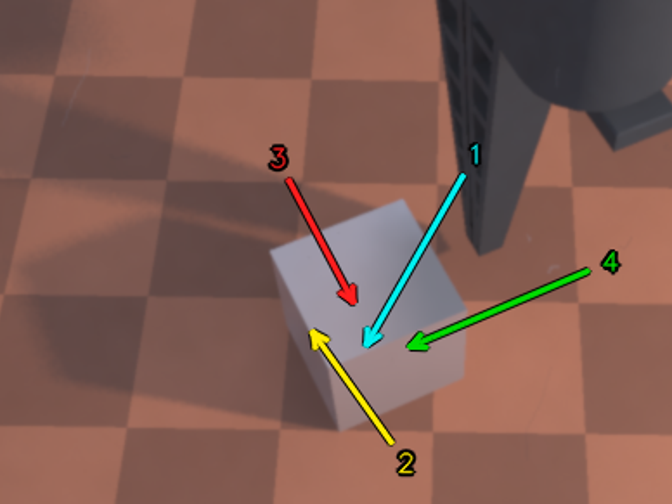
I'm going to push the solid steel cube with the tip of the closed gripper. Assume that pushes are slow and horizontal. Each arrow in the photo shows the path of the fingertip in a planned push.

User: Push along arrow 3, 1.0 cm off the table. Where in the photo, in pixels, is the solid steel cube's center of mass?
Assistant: (370, 317)

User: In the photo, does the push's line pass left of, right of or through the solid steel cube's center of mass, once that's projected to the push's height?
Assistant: Through it

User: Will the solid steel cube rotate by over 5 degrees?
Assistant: No
